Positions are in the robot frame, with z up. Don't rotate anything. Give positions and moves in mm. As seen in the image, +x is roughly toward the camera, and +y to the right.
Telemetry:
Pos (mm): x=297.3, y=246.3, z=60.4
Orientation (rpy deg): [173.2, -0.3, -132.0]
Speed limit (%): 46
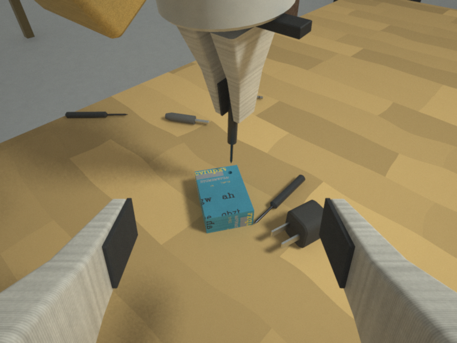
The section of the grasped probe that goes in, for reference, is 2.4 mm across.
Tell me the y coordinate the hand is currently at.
246.3 mm
